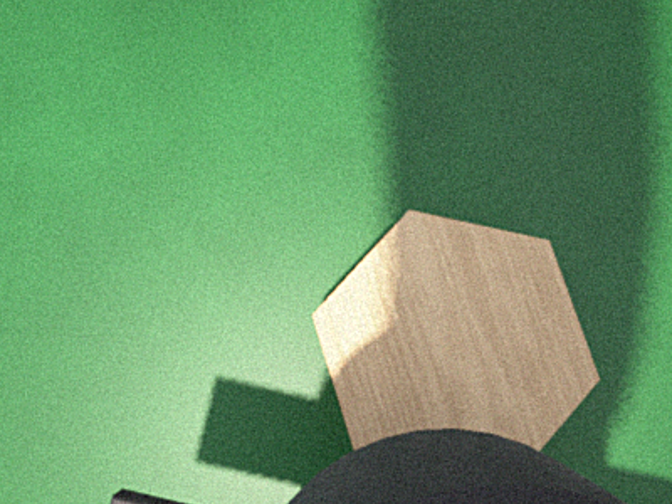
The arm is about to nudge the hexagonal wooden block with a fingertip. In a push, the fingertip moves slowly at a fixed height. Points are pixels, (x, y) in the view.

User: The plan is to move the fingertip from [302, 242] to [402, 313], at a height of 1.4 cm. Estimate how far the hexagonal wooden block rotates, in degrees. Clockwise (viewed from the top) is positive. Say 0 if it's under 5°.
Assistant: 0
